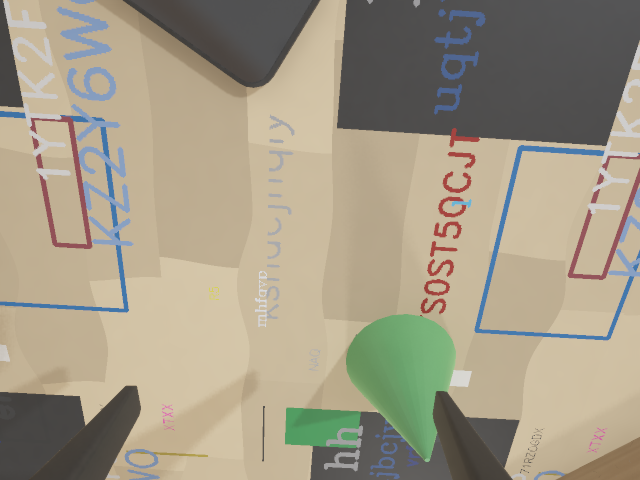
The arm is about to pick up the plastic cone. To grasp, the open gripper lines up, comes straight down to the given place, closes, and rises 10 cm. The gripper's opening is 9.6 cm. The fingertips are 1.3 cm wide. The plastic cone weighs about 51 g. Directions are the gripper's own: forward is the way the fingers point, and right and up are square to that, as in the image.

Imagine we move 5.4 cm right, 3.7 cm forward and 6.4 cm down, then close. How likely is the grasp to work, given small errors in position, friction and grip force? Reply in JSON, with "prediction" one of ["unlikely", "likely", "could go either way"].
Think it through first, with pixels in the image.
Open fingertips: (307, 449) and (513, 453)
Their height above the table: 3.9 cm
Way in: clear.
Between the pads: nothing. They close 0.4 cm to the side of it.
Answer: {"prediction": "unlikely"}

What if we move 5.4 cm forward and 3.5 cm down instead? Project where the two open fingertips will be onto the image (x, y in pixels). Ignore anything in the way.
(196, 373) and (397, 376)

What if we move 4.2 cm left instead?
(10, 395) and (305, 400)

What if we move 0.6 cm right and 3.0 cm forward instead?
(185, 343) and (431, 347)

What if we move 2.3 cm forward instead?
(164, 353) and (418, 357)
